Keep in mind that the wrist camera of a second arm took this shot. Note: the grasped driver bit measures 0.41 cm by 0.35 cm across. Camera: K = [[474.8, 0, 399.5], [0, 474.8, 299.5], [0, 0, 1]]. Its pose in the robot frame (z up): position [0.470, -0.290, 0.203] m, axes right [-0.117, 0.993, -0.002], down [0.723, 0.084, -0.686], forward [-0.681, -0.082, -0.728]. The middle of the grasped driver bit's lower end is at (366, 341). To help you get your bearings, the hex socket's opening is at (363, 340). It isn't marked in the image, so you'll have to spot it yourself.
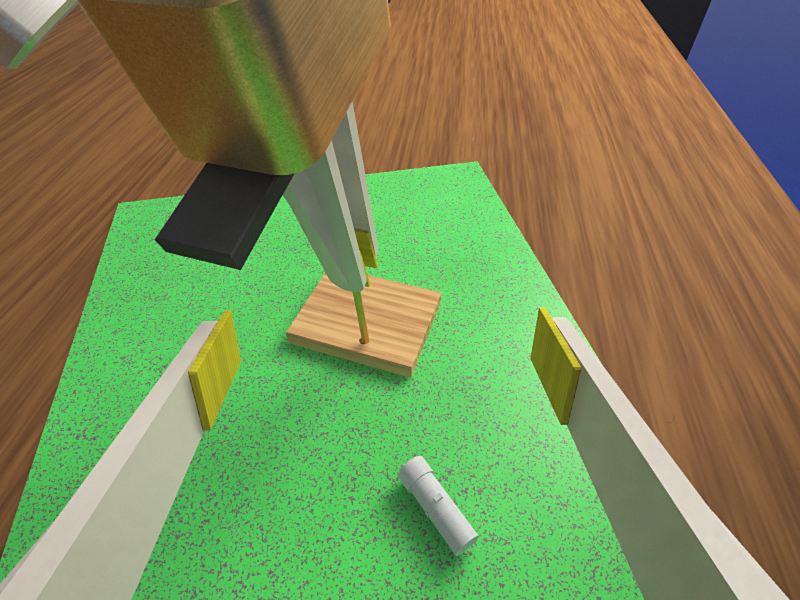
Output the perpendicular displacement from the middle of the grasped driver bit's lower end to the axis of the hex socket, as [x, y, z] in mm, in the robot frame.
[-1.3, -1.8, 0.0]
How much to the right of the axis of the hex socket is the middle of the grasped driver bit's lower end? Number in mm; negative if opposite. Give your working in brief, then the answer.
Lower end at (366, 341), hex socket at (363, 340)
Gap along the axis ≈ 1.2 mm
Pushed straight in, it lands at (366, 342)
Its miss has a component of 2.9 px to the right
Scale that way ≈ 1.93 px/mm
Offset = 2.9 / 1.93 = 1.5 mm
=> 1.5
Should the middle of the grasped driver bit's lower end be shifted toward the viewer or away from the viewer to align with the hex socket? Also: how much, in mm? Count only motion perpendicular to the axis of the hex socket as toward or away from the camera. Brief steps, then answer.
Lower end at (366, 341), hex socket at (363, 340)
Gap along the axis ≈ 1.2 mm
Pushed straight in, it lands at (366, 342)
Its miss has a component of 2.5 px toward the viewer
Scale that way ≈ 1.51 px/mm
Offset = 2.5 / 1.51 = 1.7 mm
=> Away, 1.7 mm
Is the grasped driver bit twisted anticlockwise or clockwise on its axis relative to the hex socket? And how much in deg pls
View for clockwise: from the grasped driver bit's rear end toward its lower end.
Unclear from this view: probably between 38° clockwise and 0°. A closer look or another angle would help.
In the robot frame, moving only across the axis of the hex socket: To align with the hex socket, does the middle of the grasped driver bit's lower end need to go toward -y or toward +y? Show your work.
Move to the right ≈ -1.5 mm, along [-0.24, 0.97, 0.00]
Move away from the viewer ≈ 1.7 mm, along [-0.97, -0.24, 0.00]
y: -1.5 × 0.97 + 1.7 × -0.24 = -1.9 mm
=> -y
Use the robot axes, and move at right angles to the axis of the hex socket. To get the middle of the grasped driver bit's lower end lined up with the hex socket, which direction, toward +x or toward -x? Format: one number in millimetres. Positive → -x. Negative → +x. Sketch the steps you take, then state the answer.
Move to the right ≈ -1.5 mm, along [-0.24, 0.97, 0.00]
Move away from the viewer ≈ 1.7 mm, along [-0.97, -0.24, 0.00]
x: -1.5 × -0.24 + 1.7 × -0.97 = -1.3 mm
=> 1.3
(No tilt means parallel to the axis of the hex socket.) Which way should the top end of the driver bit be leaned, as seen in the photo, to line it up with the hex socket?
Right
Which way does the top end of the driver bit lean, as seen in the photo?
Left
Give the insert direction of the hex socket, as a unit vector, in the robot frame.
[0.00, 0.00, -1.00]
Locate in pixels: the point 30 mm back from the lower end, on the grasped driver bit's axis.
(358, 301)
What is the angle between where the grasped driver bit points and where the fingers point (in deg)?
14°
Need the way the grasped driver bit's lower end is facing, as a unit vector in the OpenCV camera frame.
[0.06, 0.68, 0.73]
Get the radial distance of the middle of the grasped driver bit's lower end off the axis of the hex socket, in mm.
2.2 mm
